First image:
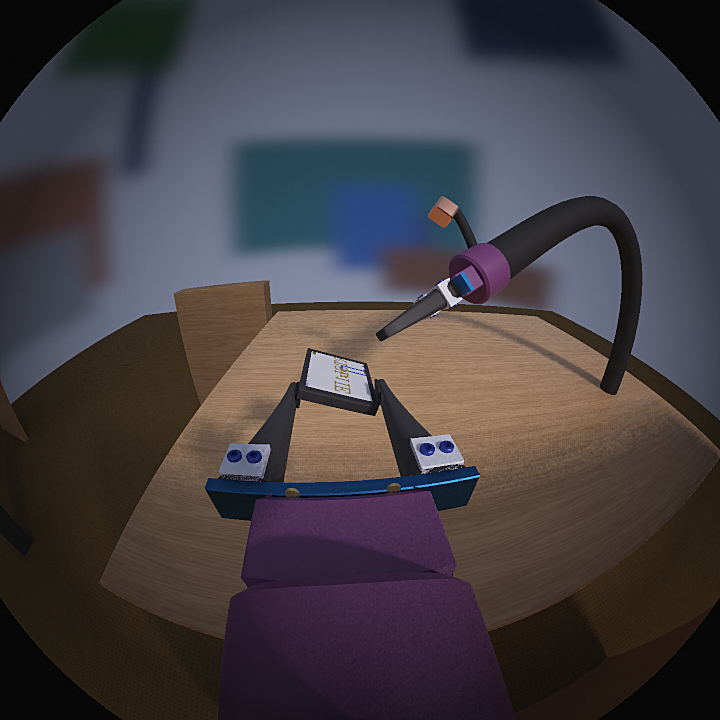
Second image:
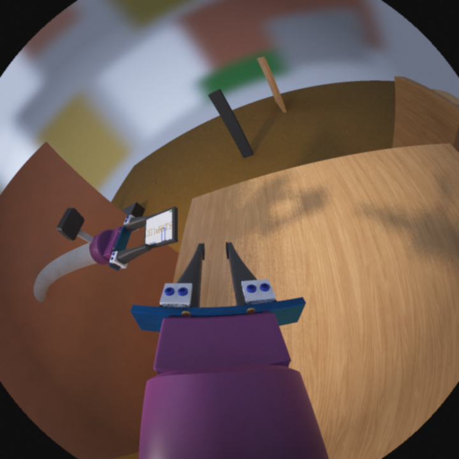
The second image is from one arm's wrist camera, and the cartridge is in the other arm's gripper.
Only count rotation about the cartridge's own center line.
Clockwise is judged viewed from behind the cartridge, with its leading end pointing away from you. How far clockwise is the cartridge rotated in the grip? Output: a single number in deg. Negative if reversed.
18
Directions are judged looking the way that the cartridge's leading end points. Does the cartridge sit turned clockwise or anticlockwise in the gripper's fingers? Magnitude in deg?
18° clockwise
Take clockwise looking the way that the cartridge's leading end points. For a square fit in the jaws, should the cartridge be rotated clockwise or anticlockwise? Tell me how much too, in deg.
18° anticlockwise
